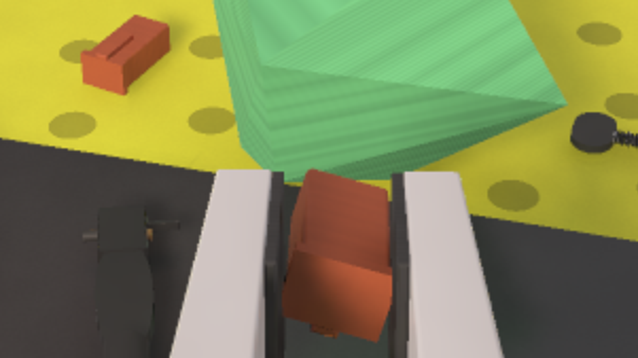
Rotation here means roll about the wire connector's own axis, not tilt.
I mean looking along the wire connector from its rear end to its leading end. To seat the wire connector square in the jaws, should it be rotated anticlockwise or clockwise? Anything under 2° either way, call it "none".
anticlockwise
